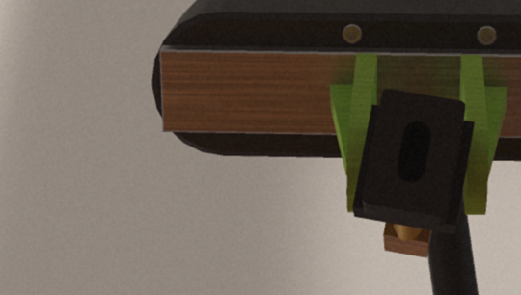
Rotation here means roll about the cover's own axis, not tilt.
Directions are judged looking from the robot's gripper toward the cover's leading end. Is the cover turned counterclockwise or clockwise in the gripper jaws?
counterclockwise
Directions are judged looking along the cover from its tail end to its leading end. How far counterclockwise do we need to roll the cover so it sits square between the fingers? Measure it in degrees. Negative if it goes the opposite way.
-9
